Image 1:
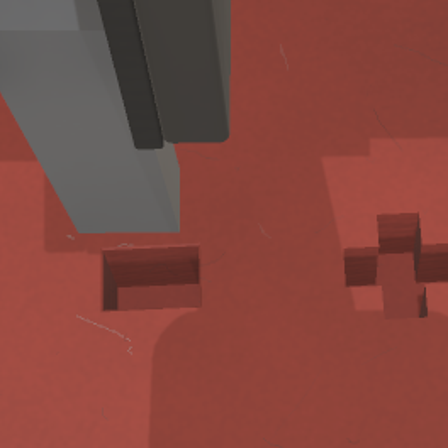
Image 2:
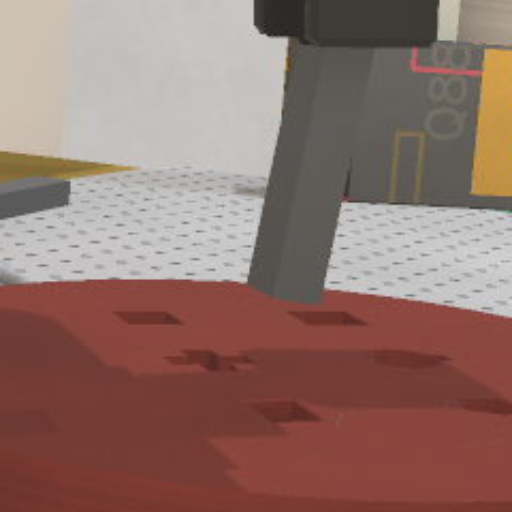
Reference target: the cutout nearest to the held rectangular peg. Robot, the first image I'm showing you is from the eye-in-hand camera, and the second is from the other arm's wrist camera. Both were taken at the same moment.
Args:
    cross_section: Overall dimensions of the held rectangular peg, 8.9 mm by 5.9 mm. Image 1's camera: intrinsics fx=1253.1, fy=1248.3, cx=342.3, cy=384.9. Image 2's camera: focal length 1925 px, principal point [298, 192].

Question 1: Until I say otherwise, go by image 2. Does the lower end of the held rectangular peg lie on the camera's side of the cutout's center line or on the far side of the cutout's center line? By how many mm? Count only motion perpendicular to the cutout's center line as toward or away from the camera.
1 mm to the camera's side
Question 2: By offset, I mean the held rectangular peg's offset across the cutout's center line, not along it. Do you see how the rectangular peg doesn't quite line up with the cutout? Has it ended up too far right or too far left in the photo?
It's ended up too far left.
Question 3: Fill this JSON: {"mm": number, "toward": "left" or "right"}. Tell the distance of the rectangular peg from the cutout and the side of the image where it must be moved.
{"mm": 1, "toward": "right"}
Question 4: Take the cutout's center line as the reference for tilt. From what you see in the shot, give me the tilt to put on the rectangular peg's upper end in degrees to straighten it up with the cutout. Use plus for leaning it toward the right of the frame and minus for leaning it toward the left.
-7°
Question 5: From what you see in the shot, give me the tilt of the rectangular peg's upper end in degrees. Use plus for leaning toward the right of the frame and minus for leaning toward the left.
7°
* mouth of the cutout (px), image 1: [150, 277]
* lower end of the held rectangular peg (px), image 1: [129, 201]
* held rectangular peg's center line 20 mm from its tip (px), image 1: [94, 110]
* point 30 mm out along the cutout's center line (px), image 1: [98, 118]
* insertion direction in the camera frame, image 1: [-0.01, 0.32, 0.95]
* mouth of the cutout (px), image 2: [282, 410]
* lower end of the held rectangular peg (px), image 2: [282, 294]
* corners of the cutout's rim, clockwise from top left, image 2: [242, 400], [292, 399], [324, 420], [272, 421]
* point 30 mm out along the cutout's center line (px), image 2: [304, 157]
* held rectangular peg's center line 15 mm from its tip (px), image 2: [309, 168]
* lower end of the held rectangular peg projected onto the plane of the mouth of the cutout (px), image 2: [272, 410]
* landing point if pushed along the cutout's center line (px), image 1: [150, 265]
